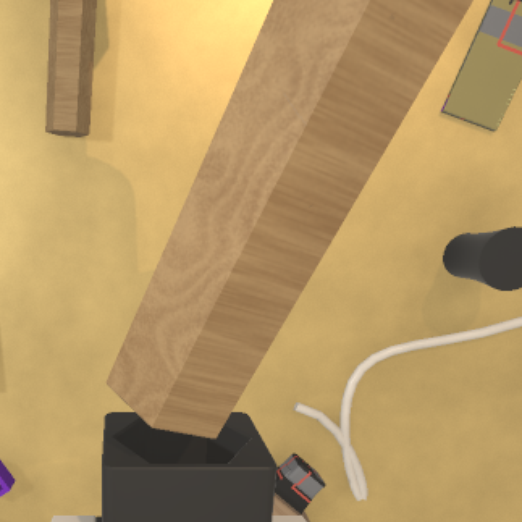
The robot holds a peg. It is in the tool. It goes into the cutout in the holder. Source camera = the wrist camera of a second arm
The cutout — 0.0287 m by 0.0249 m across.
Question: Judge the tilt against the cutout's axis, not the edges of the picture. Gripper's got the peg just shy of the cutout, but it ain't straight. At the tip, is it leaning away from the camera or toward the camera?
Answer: Away
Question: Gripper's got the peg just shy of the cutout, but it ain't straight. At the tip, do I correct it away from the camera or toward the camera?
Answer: Toward
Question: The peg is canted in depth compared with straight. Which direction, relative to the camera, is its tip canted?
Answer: Away from the camera
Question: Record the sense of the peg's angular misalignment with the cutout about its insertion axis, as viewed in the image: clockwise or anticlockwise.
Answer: anticlockwise
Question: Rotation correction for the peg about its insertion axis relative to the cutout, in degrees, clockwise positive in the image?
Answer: +15
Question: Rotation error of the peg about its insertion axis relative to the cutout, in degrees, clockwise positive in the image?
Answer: -15
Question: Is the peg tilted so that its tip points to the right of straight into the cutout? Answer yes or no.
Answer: no
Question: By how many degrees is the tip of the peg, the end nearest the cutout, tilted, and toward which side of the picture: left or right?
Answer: 22° to the left
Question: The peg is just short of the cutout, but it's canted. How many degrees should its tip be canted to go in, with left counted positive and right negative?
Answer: -22°
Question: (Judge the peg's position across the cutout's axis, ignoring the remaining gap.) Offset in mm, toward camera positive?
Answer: 6.7 mm
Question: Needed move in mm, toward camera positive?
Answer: -6.7 mm
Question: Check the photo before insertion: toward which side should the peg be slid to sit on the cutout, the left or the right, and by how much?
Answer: The right, 3.5 mm
